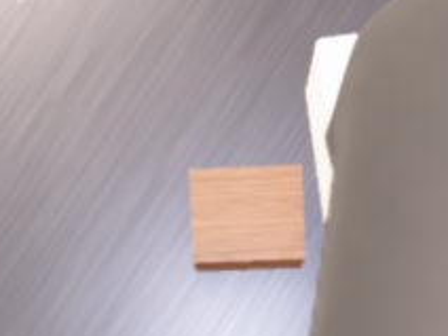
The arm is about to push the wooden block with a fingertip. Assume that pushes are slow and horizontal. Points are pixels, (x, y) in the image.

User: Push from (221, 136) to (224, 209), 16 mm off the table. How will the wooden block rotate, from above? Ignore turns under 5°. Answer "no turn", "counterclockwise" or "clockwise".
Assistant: counterclockwise
